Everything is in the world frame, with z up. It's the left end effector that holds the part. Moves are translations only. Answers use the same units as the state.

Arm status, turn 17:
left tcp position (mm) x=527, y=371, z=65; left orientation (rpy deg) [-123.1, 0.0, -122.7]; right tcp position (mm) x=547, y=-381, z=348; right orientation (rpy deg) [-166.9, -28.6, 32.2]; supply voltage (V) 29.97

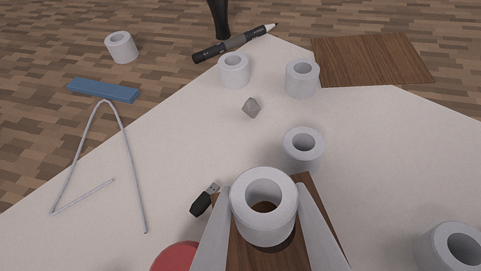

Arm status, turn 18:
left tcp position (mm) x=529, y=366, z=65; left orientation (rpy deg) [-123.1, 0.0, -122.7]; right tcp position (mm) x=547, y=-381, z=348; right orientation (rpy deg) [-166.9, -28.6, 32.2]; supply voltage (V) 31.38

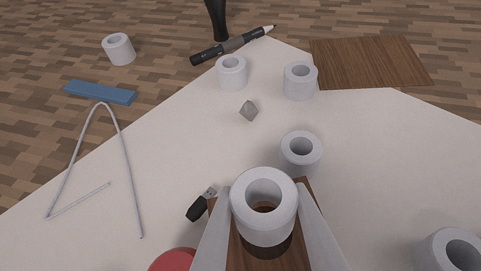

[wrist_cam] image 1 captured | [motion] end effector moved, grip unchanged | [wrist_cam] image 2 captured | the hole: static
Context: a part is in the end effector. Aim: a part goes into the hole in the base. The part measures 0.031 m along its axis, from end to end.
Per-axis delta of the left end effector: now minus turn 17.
x=2, y=-5, z=0
